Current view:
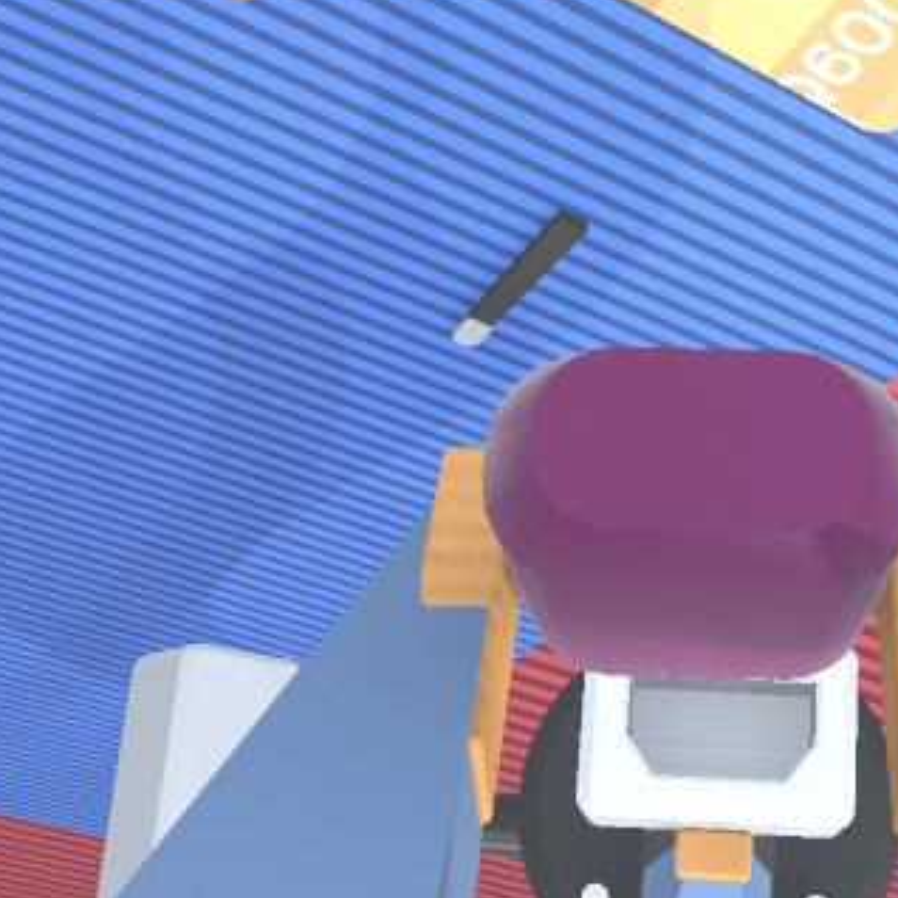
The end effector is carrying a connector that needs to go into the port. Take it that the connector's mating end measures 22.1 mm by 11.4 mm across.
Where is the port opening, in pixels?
(721, 728)
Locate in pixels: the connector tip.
(697, 611)
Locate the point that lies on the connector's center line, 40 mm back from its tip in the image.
(701, 465)
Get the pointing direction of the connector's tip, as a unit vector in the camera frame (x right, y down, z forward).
[0.00, 0.29, 0.96]
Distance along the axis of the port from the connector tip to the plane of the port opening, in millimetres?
Unclear from nearly end-on: roughly 44 to 64 mm. A side view would settle it.
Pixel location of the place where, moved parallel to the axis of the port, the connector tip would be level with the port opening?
(695, 722)
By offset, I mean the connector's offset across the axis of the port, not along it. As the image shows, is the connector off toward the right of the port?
No
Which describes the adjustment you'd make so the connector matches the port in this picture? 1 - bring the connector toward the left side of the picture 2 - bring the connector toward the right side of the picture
2
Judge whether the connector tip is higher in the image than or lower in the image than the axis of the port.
higher
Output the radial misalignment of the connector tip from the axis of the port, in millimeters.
3 mm
